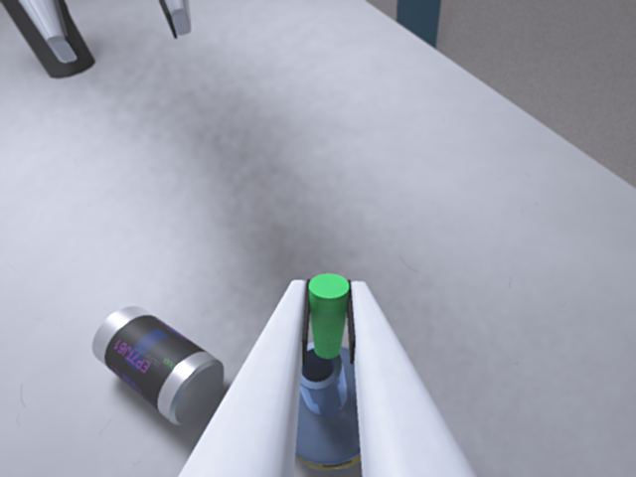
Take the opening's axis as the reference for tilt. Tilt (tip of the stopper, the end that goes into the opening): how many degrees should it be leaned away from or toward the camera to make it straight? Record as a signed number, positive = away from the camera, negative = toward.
17°
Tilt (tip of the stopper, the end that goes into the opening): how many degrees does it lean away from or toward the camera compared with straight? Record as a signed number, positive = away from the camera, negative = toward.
-17°
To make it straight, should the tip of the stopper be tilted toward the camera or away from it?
The tip should be tilted 17° away from the camera.
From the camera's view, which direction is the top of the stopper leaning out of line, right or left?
Right
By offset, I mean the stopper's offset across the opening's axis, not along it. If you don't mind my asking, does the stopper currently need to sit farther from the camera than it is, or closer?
closer
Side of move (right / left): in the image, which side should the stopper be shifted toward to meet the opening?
Left
